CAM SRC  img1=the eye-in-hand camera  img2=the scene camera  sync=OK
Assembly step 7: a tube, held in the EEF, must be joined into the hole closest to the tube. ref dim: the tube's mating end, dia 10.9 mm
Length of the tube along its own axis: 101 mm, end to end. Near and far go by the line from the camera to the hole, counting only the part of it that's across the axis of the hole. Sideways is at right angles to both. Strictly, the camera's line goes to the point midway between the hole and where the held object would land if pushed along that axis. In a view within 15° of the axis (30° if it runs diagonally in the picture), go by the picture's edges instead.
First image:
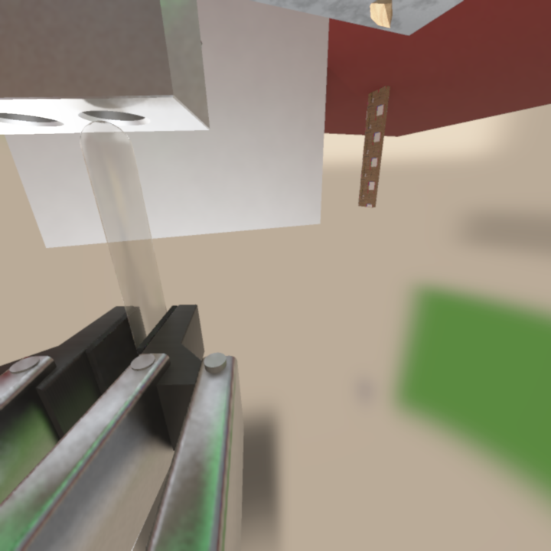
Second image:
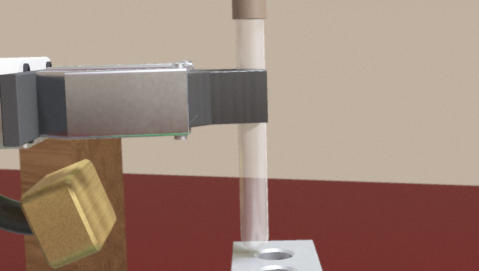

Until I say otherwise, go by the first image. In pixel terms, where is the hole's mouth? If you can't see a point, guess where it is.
[116, 118]

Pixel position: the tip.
[101, 121]

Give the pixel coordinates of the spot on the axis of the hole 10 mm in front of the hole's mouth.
[125, 160]

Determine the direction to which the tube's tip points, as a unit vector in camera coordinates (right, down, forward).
[-0.02, -0.93, -0.36]

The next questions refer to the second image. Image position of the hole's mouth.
[274, 254]

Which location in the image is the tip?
[254, 249]

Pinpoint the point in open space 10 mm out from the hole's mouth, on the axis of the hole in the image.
[273, 229]

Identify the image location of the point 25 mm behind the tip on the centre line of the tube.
[253, 187]

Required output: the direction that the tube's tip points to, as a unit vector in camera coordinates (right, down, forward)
[0.03, 0.99, 0.12]

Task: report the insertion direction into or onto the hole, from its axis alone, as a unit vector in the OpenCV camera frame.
[0.03, 0.99, 0.12]

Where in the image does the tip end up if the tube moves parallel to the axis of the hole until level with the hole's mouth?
[255, 254]

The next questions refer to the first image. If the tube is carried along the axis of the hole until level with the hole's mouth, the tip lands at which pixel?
[99, 111]

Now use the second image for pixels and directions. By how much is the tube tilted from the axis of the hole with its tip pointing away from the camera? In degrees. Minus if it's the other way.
0

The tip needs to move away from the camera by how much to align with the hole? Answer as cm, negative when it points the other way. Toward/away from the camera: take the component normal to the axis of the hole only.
-0.03

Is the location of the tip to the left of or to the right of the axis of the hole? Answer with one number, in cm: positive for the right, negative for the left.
-0.77

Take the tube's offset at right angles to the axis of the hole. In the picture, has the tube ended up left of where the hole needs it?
Yes
